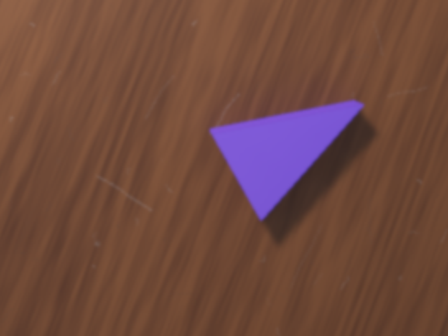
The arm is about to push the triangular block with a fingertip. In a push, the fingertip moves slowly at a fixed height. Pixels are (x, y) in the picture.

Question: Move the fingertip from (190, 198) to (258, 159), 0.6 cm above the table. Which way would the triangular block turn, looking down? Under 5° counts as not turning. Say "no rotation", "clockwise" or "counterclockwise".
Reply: no rotation
